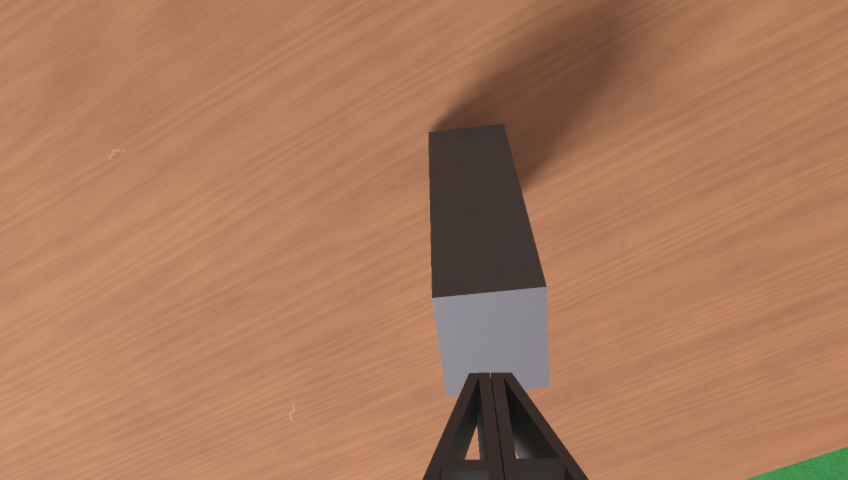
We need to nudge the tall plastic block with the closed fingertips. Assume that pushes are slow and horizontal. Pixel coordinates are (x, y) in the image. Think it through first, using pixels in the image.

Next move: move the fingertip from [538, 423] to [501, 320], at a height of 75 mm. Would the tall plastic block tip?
Center of mass: [479, 240]
The push is 75 mm up, and the edge of the base is 17 mm past the center of mass.
Tipping takes table friction over about 0.2, and most tables have more.
Answer: Yes.
